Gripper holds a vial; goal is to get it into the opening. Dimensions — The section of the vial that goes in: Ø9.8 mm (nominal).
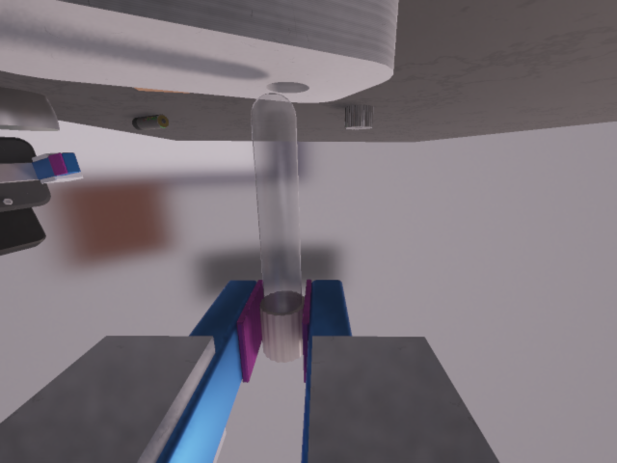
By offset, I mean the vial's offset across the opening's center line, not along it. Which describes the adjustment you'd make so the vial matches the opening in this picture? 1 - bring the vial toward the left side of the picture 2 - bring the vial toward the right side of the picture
2
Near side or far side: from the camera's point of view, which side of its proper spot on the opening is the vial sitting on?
Near side
